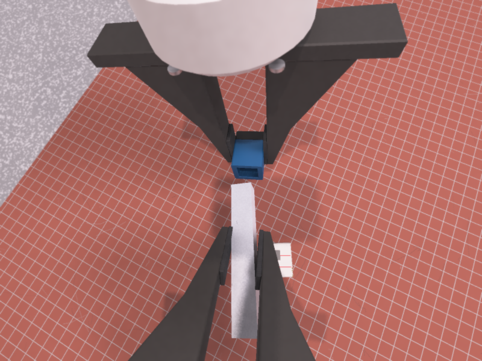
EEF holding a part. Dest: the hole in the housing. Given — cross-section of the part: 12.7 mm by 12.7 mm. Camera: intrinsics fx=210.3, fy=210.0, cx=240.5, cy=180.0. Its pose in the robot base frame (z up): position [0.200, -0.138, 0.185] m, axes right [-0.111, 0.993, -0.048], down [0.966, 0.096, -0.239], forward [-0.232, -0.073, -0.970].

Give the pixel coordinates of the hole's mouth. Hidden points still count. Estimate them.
(247, 173)
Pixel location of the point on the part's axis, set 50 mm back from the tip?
(245, 269)
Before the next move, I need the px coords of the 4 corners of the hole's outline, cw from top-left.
(236, 167), (257, 168), (258, 177), (239, 176)
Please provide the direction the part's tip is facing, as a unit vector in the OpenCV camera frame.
[-0.02, -0.91, 0.42]
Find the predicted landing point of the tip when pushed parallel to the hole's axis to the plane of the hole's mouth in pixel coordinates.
(244, 173)
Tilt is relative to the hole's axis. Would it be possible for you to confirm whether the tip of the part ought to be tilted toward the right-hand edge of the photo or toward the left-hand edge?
It ought to be tilted toward the right-hand edge.
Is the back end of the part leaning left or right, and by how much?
Right, 8°
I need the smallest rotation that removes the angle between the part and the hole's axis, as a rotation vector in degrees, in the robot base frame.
[1, 1, -8]
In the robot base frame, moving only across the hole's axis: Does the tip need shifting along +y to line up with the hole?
Yes
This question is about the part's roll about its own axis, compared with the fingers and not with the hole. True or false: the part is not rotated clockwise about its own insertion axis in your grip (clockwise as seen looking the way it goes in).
True
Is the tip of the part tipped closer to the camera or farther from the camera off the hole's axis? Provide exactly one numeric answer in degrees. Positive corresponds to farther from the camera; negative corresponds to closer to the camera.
+1
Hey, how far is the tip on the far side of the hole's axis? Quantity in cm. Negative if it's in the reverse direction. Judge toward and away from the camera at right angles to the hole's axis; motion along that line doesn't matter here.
+0.1
